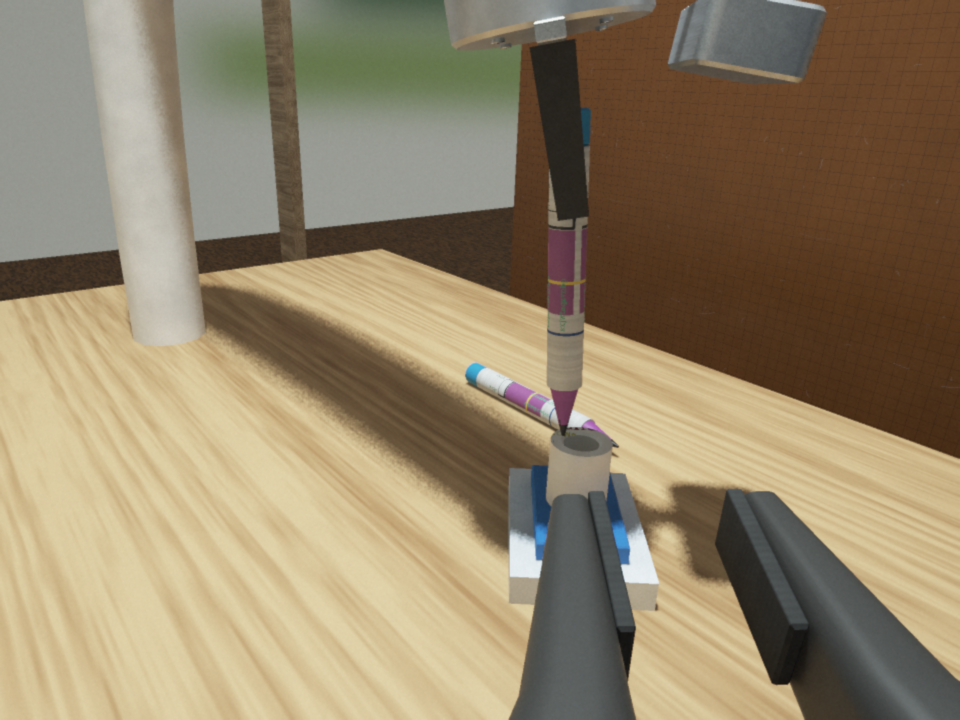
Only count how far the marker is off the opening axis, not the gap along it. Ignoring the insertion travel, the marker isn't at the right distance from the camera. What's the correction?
Move it farther from the camera.
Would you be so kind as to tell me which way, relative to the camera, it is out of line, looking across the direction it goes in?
Toward the camera
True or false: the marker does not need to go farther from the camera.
False
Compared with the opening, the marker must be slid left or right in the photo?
Right
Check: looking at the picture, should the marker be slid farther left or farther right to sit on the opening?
Farther right
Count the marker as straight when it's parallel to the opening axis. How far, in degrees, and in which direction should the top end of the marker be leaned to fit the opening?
3° to the right
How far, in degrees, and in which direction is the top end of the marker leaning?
3° to the left
